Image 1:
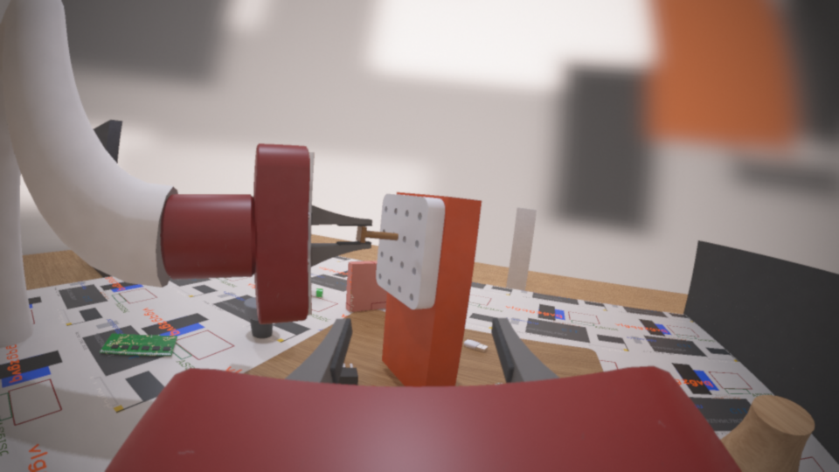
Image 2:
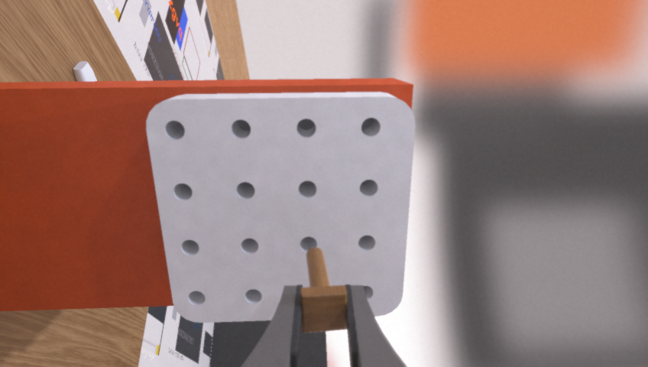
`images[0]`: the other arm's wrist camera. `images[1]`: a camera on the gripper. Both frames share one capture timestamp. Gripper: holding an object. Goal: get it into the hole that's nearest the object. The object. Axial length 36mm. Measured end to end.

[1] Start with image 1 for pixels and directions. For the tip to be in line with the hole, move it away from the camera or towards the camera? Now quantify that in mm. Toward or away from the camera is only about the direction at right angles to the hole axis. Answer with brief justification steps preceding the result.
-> Image 1: tip at [397, 237], hole at [404, 239]
Image 2: tip at [314, 255], hole at [308, 244]
Let g be the gap along the axis, d the offset away from image 1's camera, and s the offset downward in image 1
s ≈ -2.1 mm
In image 1 it looks 6.5 mm out along the axis: 0.89 g + 0.46 d = 6.5
In image 2 it looks 4.1 mm out along the axis: 0.46 g - 0.88 d + 0.12 s = 4.1
Solving: g = 7.8 mm, d = -0.9 mm
Final answer: 0.9 mm away
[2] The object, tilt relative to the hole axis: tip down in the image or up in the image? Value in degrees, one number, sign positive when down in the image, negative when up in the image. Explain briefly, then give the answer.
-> Tip at [397, 237]
30 mm back along its center line: [365, 234]
If it were straight, that would be at [365, 235]
The difference has a component of 1.9 px up in the image
At about 1.19 px/mm, that's 1.9 / 1.19 = 1.6 mm
Its rear end leans asin(1.6 / 30) = 3° that way, so its tip points down in the image
Final answer: +3
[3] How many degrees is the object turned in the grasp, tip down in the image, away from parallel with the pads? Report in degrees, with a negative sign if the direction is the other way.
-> +6
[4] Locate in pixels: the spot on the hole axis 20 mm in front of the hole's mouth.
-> [383, 239]
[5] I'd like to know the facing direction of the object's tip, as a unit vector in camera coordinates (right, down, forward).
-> [0.87, 0.08, 0.49]
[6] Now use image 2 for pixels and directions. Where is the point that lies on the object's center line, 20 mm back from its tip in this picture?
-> [319, 284]
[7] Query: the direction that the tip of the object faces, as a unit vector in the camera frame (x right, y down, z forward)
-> [-0.09, -0.31, 0.95]
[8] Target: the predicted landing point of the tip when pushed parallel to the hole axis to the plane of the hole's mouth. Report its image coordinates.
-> [314, 245]
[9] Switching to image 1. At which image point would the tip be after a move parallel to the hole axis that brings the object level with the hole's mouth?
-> [404, 237]
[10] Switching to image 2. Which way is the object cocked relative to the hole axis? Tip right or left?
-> Left
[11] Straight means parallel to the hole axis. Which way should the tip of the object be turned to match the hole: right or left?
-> Right
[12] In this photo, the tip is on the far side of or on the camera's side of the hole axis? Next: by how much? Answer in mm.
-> 0.5 mm to the far side
